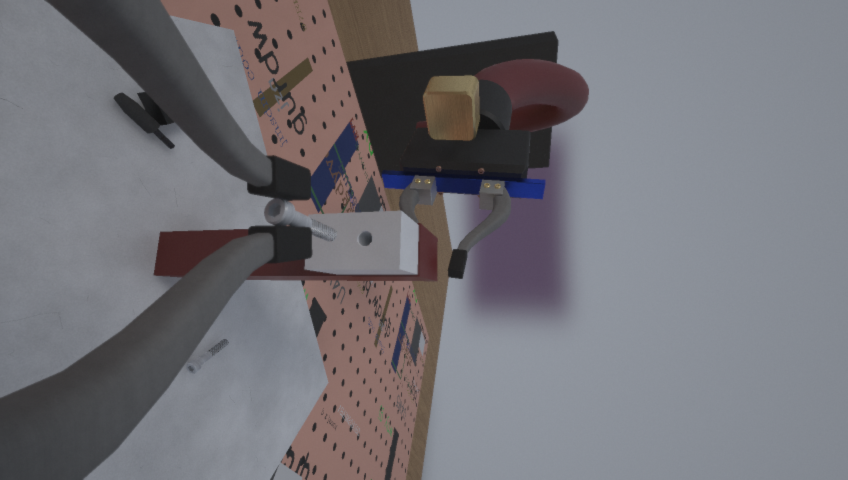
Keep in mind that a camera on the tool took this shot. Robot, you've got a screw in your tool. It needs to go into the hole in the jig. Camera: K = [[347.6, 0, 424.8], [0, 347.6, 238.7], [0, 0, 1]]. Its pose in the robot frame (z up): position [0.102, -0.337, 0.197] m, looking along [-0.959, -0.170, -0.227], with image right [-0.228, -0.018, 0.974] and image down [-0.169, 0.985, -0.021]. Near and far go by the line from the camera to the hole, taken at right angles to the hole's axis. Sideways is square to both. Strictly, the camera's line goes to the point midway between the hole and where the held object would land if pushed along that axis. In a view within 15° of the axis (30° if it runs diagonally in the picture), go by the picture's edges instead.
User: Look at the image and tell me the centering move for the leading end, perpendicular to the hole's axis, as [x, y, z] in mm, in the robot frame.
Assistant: [0.0, -2.2, 4.1]

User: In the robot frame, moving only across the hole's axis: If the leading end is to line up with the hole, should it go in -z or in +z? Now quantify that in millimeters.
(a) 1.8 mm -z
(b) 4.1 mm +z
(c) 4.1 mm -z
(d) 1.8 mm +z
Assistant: b

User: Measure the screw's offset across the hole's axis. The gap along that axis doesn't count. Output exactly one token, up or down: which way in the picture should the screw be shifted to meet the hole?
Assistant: up

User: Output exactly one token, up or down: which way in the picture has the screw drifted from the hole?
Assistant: down

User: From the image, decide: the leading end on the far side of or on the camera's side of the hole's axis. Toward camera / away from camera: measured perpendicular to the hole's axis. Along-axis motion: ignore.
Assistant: Far side

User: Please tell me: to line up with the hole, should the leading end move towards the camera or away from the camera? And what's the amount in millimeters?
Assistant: Towards, 3.0 mm

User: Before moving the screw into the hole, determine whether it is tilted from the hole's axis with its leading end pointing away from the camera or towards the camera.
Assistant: Towards

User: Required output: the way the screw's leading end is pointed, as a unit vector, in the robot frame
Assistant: [-1.00, 0.06, 0.05]

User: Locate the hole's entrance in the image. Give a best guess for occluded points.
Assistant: (364, 238)

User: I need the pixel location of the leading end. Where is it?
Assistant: (331, 235)

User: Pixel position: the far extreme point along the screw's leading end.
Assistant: (325, 233)

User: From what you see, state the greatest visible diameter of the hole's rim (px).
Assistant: 15 px

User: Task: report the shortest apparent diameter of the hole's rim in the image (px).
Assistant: 13 px

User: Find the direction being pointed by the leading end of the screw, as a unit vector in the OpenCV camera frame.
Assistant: [0.28, 0.23, 0.93]

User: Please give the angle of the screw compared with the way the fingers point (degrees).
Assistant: 16°

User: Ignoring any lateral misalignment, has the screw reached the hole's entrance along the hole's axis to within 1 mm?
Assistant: No

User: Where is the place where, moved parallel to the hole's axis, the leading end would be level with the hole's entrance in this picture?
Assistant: (355, 244)

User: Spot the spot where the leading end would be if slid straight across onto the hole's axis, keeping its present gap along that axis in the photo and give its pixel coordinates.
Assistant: (342, 228)

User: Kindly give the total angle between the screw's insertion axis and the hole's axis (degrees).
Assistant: 5°
